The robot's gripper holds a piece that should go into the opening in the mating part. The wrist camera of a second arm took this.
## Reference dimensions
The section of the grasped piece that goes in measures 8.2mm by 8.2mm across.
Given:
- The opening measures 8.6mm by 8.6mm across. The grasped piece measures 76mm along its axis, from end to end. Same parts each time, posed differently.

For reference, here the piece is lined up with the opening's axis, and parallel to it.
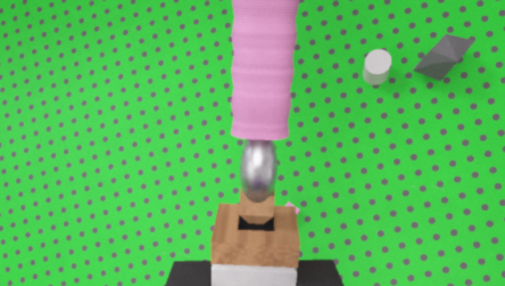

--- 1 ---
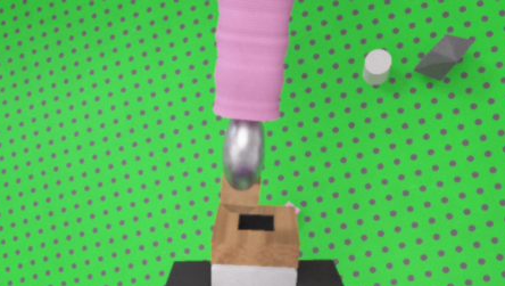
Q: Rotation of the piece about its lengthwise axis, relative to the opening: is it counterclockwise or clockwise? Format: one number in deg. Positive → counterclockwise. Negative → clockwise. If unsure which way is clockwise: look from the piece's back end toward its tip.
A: 1
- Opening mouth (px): [256, 222]
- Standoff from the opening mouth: 8 mm

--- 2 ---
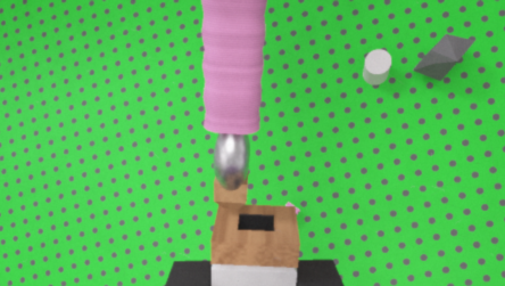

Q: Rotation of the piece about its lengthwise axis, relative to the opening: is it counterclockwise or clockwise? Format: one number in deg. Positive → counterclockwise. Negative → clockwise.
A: 0
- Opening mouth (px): [256, 222]
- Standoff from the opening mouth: 1 mm

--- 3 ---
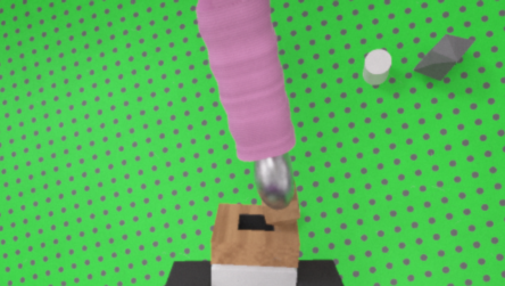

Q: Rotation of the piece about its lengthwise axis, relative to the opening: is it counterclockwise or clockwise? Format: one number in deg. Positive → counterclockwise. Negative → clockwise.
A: 0
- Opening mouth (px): [256, 222]
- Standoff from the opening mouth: 1 mm

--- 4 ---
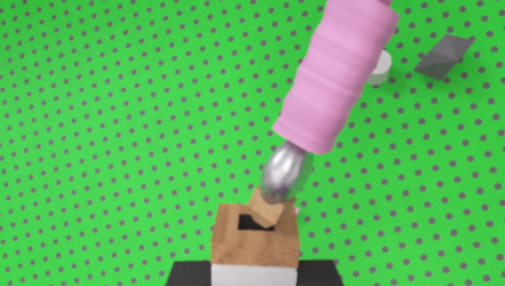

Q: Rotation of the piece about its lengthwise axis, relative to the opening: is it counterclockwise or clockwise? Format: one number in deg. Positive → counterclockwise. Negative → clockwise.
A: -27
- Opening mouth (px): [256, 222]
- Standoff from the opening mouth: 1 mm

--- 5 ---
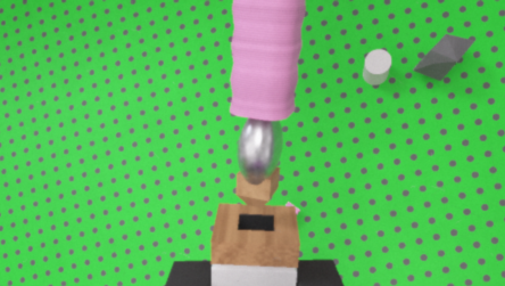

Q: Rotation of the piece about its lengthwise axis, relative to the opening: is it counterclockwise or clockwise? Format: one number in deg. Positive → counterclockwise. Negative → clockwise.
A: -16
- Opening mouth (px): [256, 222]
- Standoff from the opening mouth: 5 mm

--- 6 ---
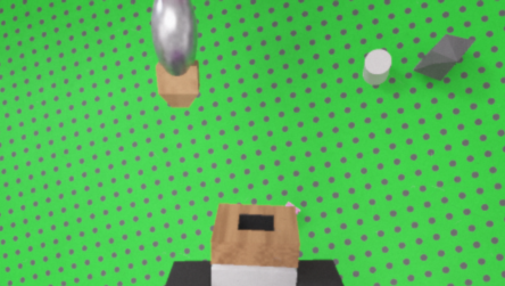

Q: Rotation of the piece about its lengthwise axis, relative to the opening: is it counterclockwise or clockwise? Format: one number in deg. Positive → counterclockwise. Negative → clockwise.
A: 5
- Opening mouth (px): [256, 222]
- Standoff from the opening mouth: 27 mm

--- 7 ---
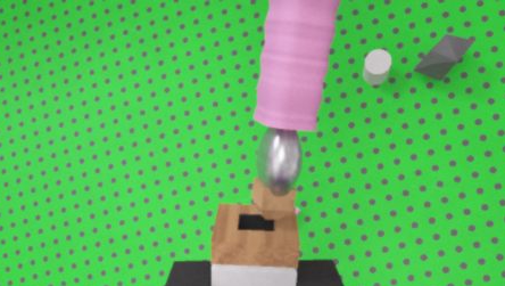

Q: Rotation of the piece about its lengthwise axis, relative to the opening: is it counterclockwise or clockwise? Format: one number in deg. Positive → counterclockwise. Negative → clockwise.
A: 18
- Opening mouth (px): [256, 222]
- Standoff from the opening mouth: 2 mm
